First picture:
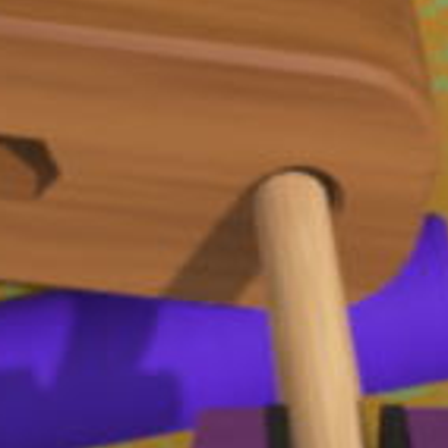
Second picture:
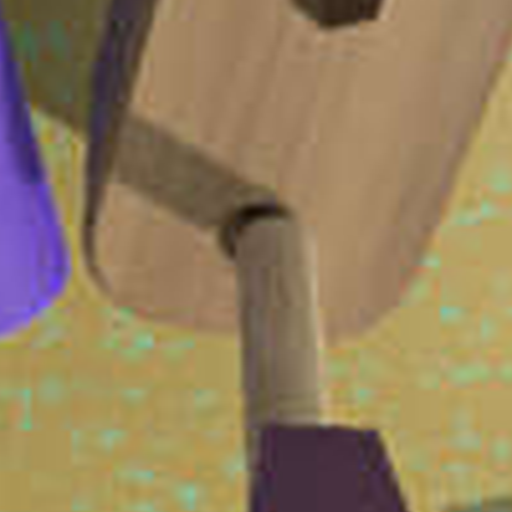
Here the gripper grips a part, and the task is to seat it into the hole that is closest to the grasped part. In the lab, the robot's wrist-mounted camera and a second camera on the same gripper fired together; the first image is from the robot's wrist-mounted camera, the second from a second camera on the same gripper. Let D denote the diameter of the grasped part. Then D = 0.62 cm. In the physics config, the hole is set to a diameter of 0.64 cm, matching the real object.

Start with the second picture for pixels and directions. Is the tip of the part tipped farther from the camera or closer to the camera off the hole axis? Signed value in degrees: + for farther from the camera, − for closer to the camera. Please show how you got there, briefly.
Tip at [274, 246]
10 mm back along its center line: [280, 334]
If it were straight, that would be at [281, 329]
The difference has a component of 4.1 px farther from the camera
At about 9.86 px/mm, that's 4.1 / 9.86 = 0.4 mm
Its rear end leans asin(0.4 / 10) = 2° that way, so its tip points closer to the camera
Answer: -2

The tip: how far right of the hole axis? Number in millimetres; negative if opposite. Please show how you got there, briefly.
Tip at [274, 246], hole at [254, 240]
Gap along the axis ≈ 1.7 mm
Pushed straight in, it lands at [273, 233]
Its miss has a component of 19.8 px right
Scale that way ≈ 12.46 px/mm
Offset = 19.8 / 12.46 = 1.6 mm
Answer: 1.6
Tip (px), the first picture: [289, 201]
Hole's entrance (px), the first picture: [298, 201]
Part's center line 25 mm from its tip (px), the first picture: [322, 417]
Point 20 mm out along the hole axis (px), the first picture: [313, 367]
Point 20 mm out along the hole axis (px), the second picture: [265, 414]
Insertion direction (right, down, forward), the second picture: [0.00, -0.57, 0.82]
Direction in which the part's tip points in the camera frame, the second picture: [0.01, -0.60, 0.80]
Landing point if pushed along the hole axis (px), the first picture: [288, 188]

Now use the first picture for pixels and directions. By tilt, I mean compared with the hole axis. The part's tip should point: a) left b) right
b
